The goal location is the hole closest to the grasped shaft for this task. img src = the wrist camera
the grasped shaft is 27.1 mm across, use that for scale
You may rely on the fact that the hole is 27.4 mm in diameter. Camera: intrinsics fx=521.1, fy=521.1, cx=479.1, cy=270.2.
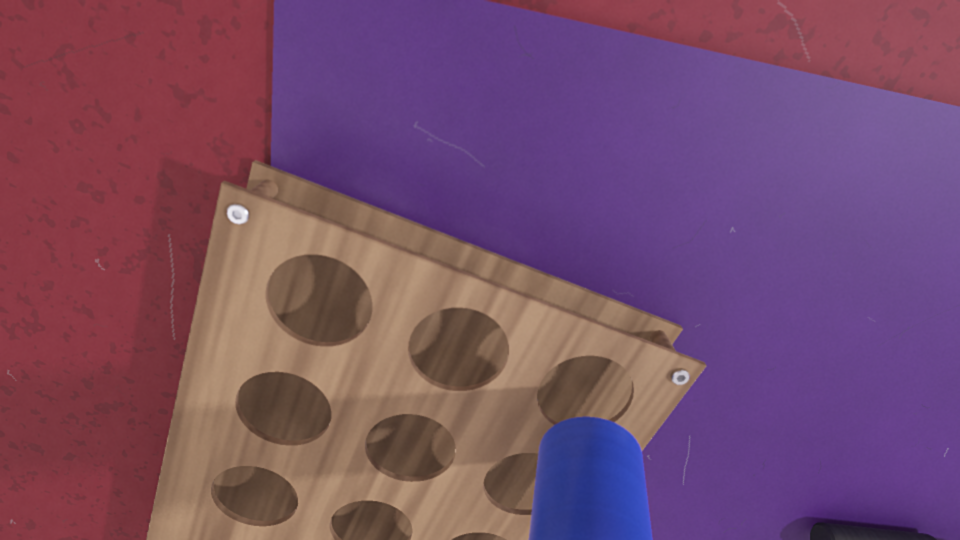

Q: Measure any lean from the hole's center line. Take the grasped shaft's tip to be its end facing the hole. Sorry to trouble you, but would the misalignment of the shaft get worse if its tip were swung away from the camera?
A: Yes
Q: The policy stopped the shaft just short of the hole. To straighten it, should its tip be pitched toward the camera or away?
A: Its tip should be pitched toward the camera.
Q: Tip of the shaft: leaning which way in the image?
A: Right
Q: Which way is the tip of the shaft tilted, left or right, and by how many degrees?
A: Right, 10 degrees
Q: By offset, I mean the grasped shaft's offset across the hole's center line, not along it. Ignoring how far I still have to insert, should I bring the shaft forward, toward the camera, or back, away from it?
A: I should bring it forward.
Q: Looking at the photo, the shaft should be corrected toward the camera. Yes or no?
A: Yes
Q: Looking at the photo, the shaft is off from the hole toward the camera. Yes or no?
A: No
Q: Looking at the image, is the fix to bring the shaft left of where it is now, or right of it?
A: The fix is to bring it right.
